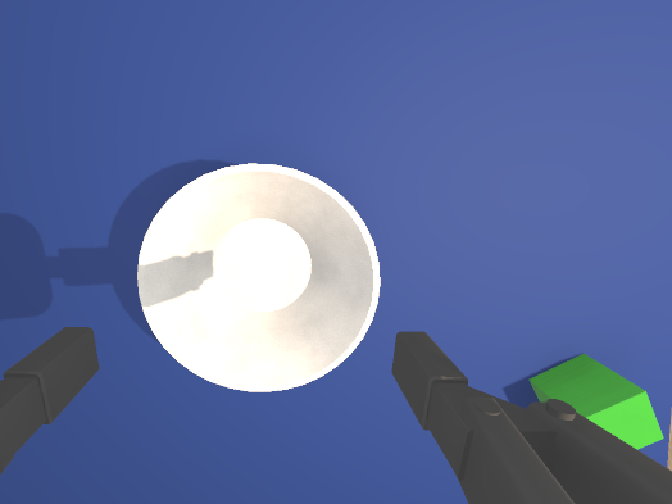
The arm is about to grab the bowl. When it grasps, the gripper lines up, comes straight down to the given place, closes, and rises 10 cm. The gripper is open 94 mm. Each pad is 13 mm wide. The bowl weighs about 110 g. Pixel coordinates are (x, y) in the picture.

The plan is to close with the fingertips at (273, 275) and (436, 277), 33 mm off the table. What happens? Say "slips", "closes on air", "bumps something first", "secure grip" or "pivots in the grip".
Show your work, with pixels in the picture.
Way in: clear.
The fingers overlap it by 11 mm from their tips.
Width at the pads: 12 mm
Once gripped, the pads press on it about 20° from head-on.
Weight: about 110 g
Center of mass: (261, 274), 61 mm horizontally from the middle of where it's gripped
That's more twist than the pads can resist.
Answer: pivots in the grip
